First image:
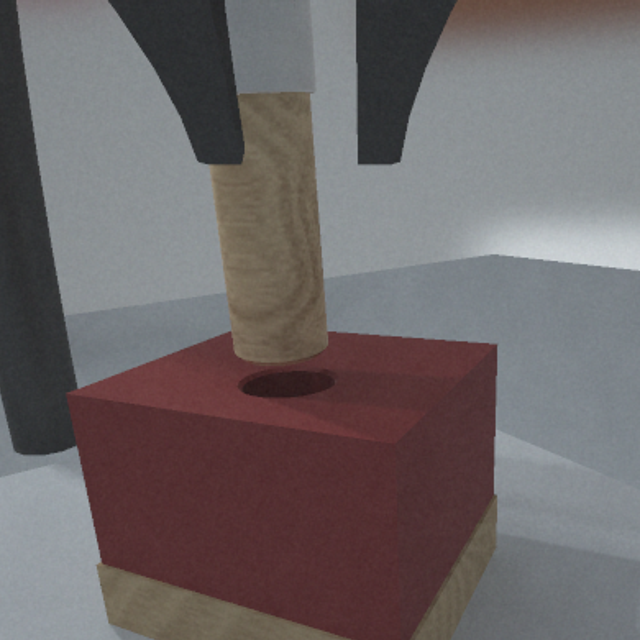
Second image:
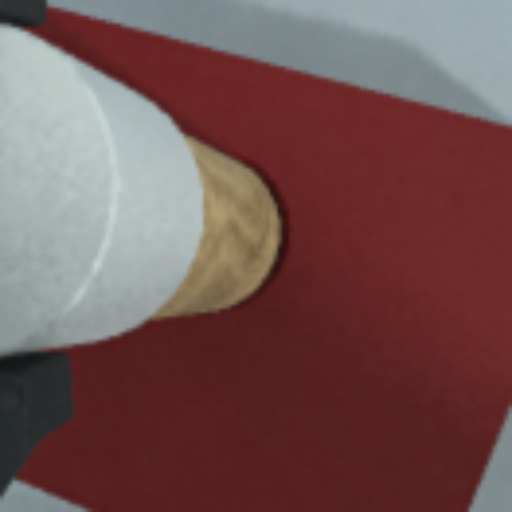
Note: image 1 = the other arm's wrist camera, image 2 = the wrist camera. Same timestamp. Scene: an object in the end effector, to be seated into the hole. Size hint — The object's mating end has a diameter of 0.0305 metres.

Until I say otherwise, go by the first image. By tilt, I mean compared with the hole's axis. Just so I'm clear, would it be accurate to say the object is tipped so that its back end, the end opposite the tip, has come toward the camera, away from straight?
Yes
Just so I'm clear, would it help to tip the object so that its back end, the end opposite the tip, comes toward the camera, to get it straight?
No
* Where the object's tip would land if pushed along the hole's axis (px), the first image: [284, 380]
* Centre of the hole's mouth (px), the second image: [204, 231]
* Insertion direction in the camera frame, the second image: [0.40, -0.10, 0.91]
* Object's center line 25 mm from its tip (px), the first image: [274, 276]
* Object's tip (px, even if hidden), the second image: [200, 233]
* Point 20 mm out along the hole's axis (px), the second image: [182, 235]
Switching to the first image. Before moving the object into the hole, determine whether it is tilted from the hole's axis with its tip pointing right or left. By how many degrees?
1° right
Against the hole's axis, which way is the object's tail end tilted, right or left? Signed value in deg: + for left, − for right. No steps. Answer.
1
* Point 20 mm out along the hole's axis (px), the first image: [283, 322]
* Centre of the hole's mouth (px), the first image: [288, 381]
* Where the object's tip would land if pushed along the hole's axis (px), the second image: [211, 231]
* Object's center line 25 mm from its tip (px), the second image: [169, 228]
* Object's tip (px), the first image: [282, 351]
